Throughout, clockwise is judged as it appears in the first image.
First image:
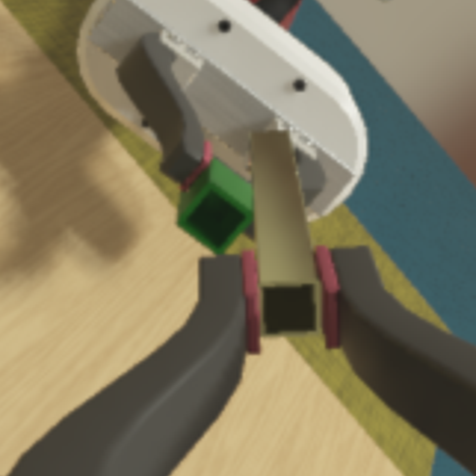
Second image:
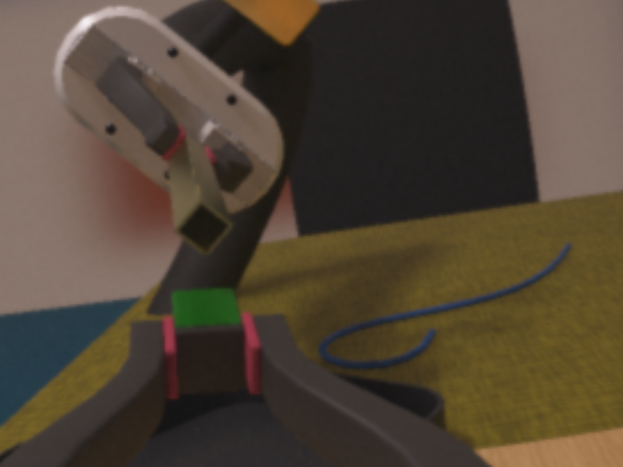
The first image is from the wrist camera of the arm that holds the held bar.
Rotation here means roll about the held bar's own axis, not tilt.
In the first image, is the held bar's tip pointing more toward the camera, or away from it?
Away
